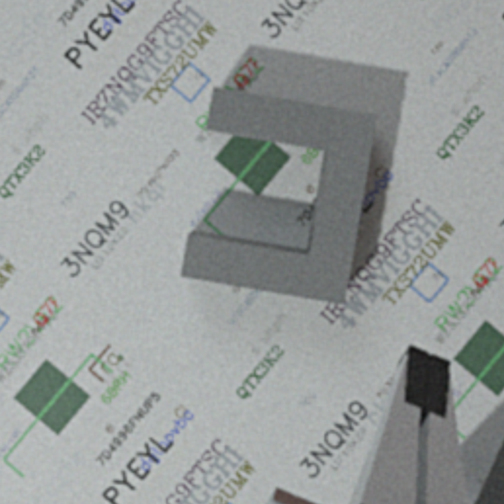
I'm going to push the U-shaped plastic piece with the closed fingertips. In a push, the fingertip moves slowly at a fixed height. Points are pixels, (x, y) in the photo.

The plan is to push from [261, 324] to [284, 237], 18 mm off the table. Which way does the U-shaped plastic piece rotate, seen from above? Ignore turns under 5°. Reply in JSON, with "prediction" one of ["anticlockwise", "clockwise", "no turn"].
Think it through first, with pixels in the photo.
In the photo, it goes mostly up.
The center of mass is at [292, 197].
The push's line passes through the center of mass.
Pushing up, through the center of mass, slides it with almost no turn.
Answer: {"prediction": "no turn"}
